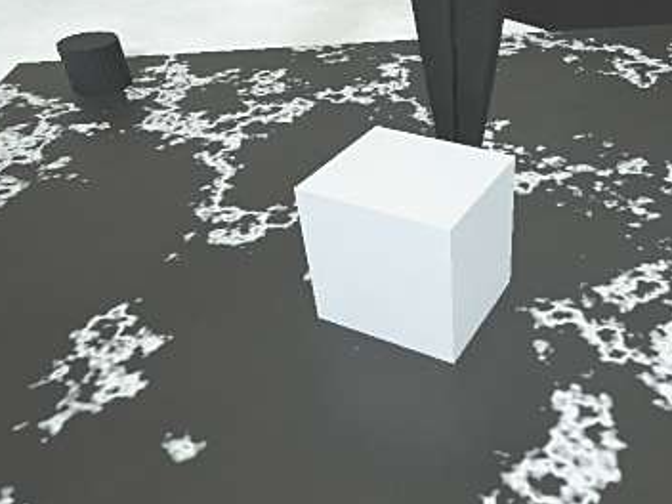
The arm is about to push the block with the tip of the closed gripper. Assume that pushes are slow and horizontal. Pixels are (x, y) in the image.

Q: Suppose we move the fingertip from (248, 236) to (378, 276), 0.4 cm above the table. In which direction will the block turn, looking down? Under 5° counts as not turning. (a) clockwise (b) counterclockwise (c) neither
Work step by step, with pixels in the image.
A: In the image, it goes mostly right.
The center of mass is at (413, 239). Projected to the push's height, it's at (416, 288).
The push's line passes through the center of mass.
Pushing right, through the center of mass, slides it with almost no turn.
Answer: c
